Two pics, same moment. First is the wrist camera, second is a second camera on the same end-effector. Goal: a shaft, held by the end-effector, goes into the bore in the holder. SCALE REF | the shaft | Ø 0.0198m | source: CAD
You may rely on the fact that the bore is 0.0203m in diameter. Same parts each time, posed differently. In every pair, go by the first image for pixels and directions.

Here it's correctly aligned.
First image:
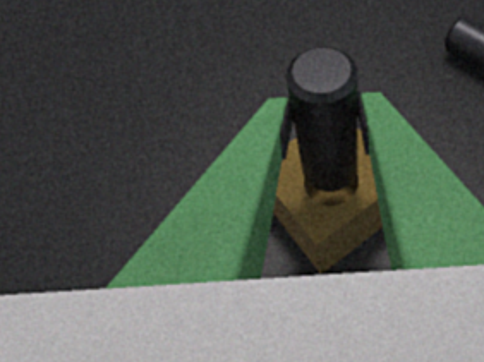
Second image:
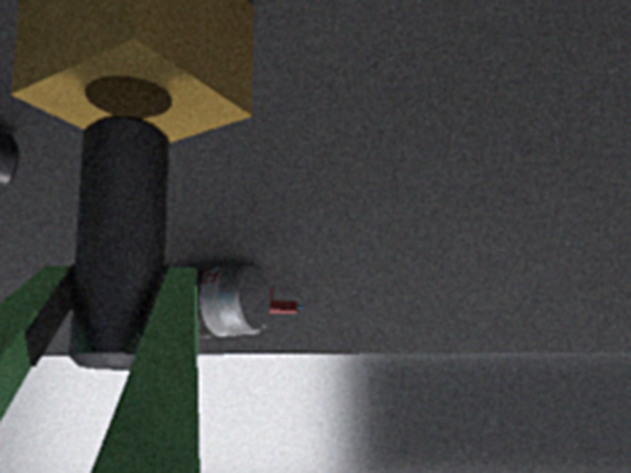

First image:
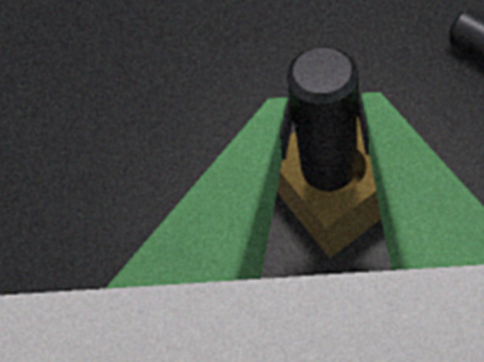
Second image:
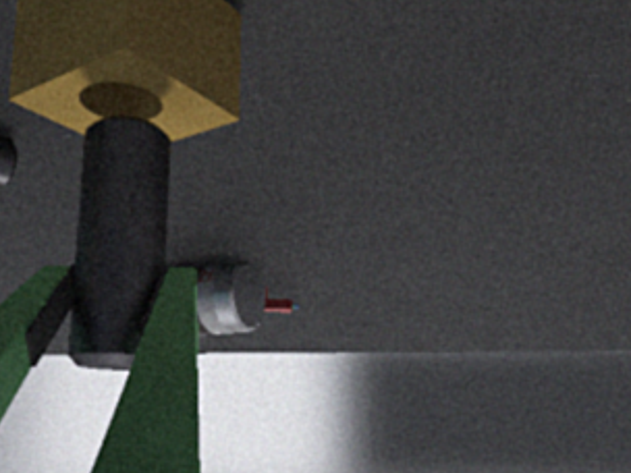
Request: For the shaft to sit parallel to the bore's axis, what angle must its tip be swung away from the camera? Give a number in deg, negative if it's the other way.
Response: -0.2
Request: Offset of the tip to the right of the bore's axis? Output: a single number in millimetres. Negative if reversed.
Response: -4
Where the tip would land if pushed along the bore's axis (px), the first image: (330, 183)

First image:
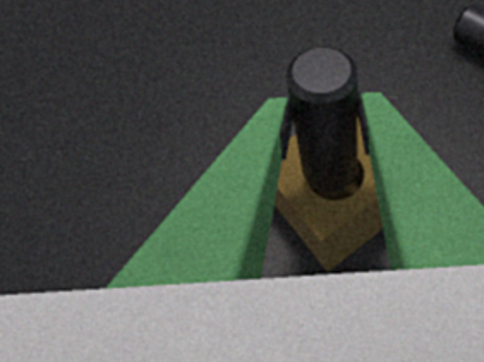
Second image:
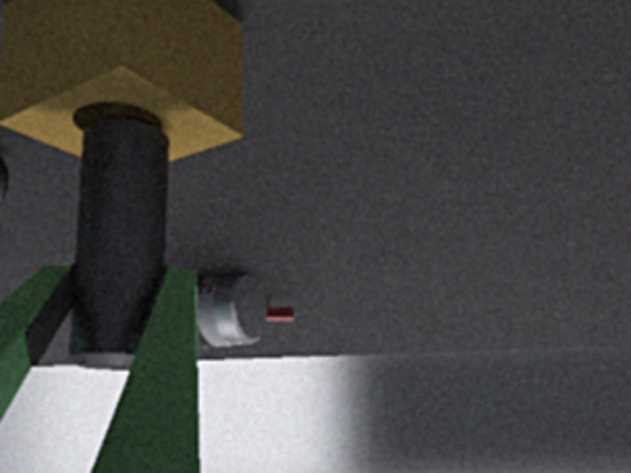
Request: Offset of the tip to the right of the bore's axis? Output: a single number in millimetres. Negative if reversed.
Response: -2
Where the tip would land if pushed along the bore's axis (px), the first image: (330, 170)
